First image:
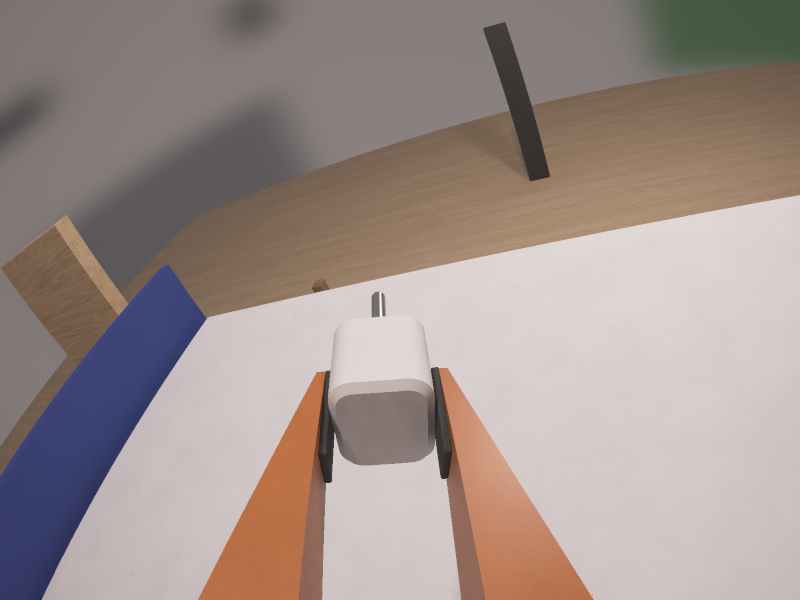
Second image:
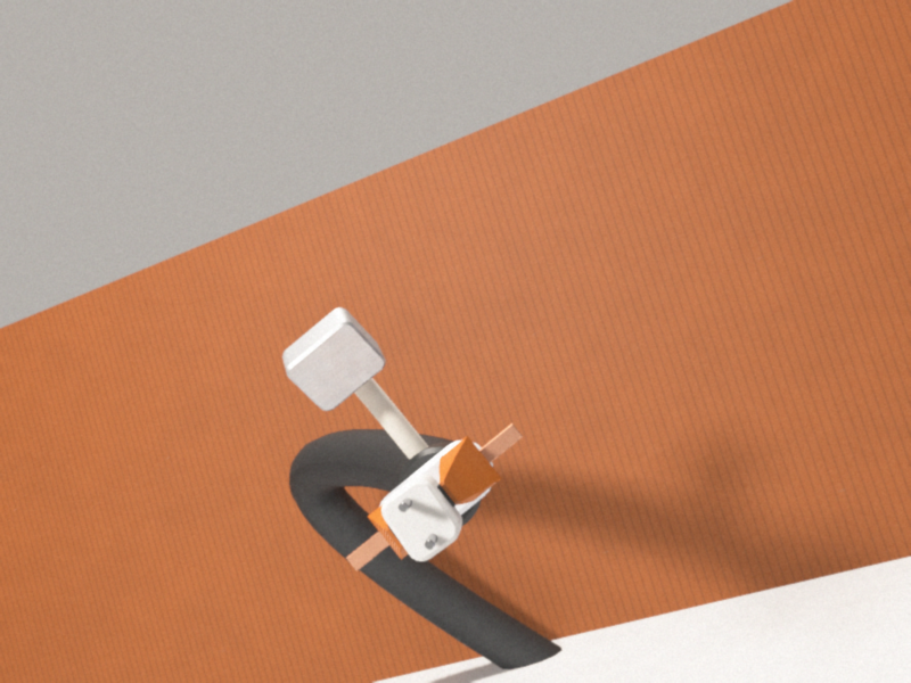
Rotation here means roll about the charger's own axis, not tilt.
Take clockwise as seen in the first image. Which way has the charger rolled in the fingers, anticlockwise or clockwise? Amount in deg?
3.2° anticlockwise
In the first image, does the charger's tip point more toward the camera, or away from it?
away
